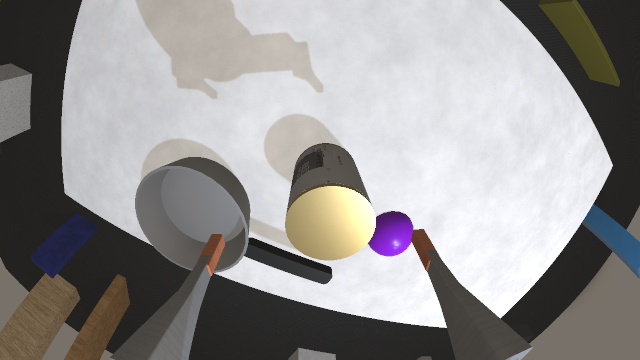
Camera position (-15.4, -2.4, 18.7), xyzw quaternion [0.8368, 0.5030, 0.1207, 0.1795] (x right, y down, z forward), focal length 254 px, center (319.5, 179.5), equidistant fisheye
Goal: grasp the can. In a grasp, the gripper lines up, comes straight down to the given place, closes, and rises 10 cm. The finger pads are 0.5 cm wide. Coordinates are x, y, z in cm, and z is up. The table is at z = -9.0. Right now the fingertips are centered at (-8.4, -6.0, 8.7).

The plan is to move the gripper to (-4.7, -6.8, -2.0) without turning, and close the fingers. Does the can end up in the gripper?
Yes

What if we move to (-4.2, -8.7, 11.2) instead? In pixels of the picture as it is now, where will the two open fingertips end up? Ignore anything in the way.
(225, 330) and (396, 328)

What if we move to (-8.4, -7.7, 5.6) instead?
(218, 219) and (371, 217)

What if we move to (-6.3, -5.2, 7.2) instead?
(262, 244) and (424, 237)

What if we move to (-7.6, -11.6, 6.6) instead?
(182, 253) and (322, 258)
